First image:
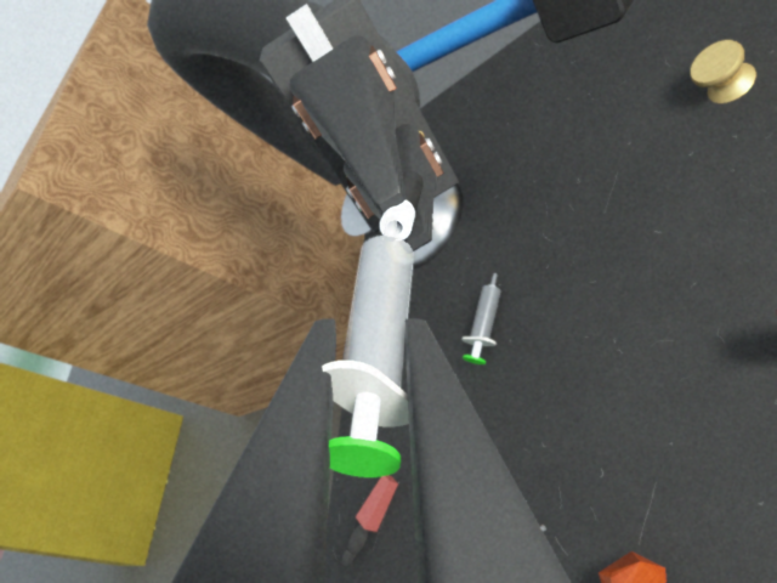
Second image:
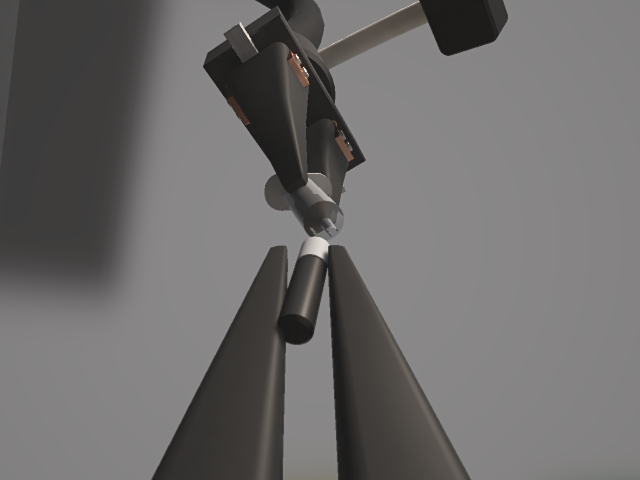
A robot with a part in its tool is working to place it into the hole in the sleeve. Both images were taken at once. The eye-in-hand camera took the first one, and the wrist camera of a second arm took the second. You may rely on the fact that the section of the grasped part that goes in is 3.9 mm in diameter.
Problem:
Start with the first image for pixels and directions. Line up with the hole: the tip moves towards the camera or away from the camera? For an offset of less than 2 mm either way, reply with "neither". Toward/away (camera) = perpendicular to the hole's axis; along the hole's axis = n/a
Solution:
away
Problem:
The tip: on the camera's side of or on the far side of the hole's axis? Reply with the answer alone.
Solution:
camera's side
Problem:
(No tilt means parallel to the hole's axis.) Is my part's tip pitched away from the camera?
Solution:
No.
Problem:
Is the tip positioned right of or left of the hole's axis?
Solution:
left
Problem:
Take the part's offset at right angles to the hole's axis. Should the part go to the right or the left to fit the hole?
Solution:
It should go to the right.
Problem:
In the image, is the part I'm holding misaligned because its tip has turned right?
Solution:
No
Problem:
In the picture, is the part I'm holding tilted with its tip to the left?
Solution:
Yes
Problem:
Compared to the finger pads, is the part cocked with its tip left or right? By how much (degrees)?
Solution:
7° right
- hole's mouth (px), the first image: [395, 227]
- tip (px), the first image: [391, 219]
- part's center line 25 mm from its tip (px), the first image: [382, 287]
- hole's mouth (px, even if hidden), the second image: [316, 249]
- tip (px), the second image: [333, 232]
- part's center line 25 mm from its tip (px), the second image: [315, 211]
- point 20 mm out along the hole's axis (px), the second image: [323, 221]
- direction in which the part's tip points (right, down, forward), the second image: [0.24, 0.32, -0.92]
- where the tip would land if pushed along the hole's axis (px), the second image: [331, 243]
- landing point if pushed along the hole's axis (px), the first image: [395, 210]
